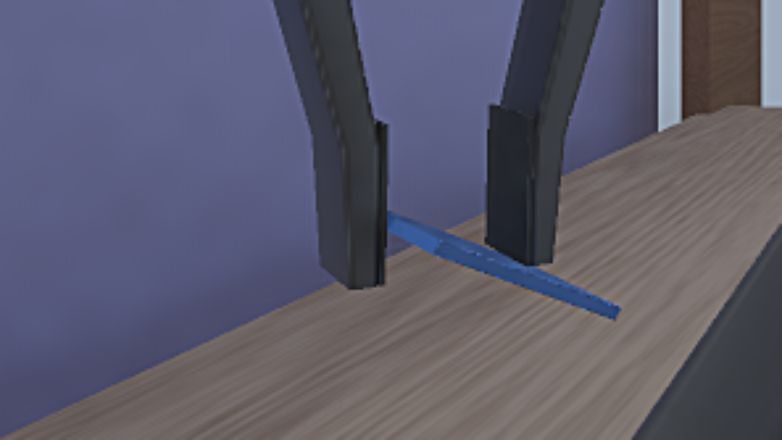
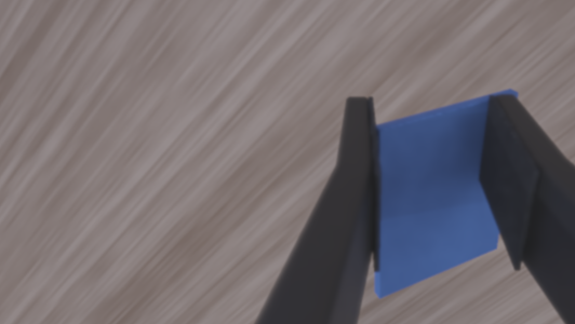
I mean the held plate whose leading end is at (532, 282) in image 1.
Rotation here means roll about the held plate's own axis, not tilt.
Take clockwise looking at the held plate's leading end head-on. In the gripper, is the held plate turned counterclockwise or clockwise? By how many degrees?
clockwise, 27°
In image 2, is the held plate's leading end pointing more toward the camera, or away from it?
away
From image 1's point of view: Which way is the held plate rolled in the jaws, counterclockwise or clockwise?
clockwise
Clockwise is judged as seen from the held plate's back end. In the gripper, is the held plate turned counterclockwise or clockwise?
counterclockwise
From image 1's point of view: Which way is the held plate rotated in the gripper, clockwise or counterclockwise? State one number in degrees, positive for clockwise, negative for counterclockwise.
27
